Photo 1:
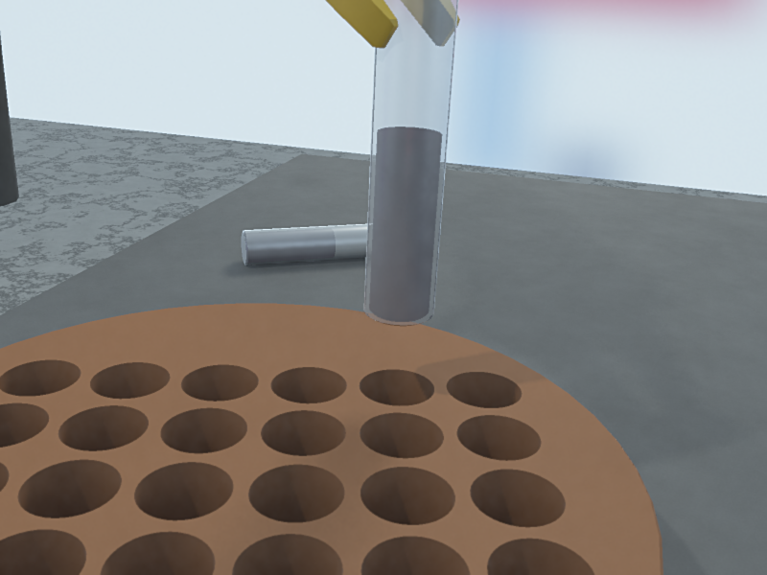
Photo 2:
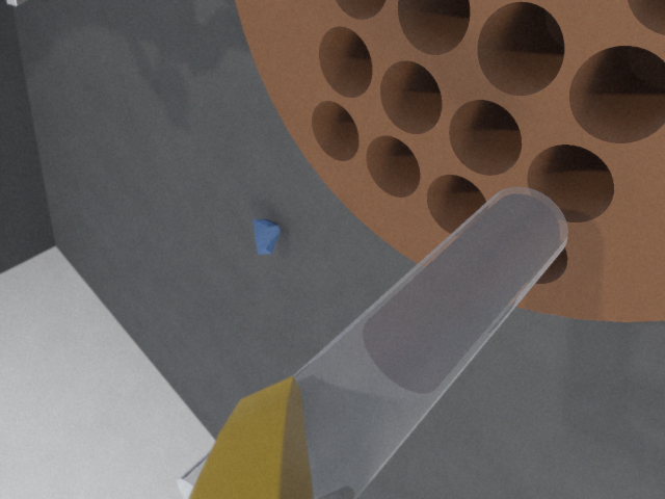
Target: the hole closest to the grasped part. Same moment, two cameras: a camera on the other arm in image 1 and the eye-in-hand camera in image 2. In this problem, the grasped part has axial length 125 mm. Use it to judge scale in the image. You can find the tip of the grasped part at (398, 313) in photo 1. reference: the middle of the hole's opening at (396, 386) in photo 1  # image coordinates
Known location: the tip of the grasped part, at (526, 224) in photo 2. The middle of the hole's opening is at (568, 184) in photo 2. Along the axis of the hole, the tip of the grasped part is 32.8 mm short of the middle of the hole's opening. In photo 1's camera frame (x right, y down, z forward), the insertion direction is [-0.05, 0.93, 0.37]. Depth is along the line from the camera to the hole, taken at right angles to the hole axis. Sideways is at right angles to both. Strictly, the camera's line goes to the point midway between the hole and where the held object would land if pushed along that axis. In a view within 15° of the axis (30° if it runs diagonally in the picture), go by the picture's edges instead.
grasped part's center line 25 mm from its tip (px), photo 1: (402, 251)
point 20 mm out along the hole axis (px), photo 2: (544, 209)
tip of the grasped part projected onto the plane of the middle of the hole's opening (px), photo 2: (567, 181)
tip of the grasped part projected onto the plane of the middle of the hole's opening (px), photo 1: (394, 387)
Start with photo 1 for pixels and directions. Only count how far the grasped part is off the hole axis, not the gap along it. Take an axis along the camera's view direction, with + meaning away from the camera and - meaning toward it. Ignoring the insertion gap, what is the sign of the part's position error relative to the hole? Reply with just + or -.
-
